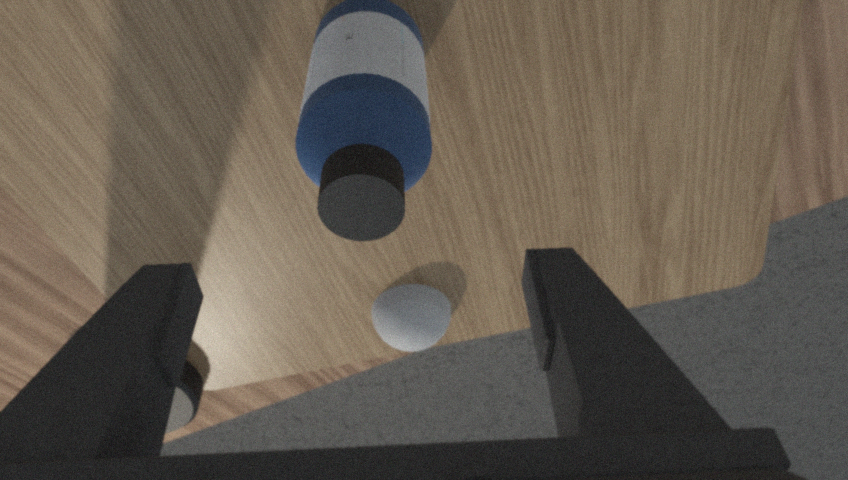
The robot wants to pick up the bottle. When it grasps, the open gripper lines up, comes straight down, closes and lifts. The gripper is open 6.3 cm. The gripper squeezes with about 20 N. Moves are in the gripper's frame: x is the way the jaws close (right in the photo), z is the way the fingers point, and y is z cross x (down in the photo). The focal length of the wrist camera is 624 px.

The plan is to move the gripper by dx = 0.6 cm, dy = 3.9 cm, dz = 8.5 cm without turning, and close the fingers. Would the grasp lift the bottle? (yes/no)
yes

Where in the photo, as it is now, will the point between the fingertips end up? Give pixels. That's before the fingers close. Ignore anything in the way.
[397, 169]
